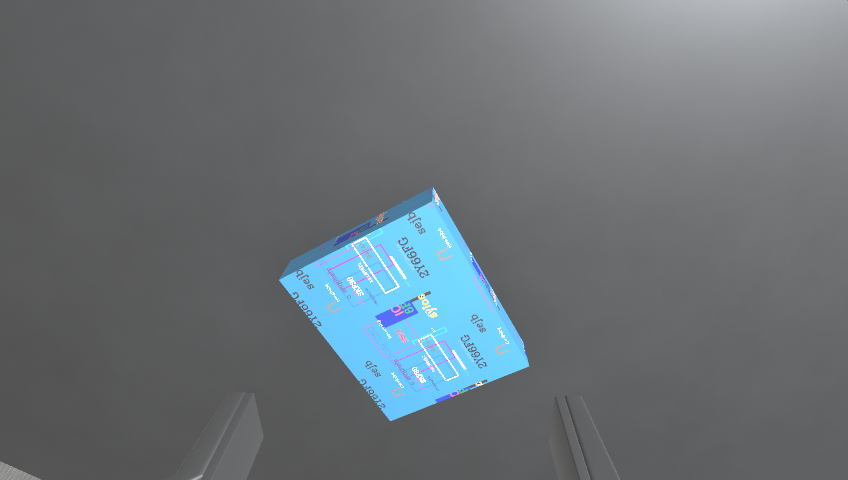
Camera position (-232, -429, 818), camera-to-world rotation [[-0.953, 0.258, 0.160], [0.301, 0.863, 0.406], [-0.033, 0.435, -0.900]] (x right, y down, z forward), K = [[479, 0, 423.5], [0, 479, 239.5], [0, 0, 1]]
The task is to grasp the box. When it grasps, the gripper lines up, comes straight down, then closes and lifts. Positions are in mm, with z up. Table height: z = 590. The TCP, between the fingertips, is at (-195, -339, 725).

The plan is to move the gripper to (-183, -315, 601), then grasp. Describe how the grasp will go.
A finger hits the box on the way in.

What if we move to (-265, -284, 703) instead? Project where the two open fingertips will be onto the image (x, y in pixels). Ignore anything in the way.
(544, 442) and (783, 445)

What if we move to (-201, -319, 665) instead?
(348, 333) and (545, 334)

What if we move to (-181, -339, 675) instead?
(272, 318) and (484, 319)
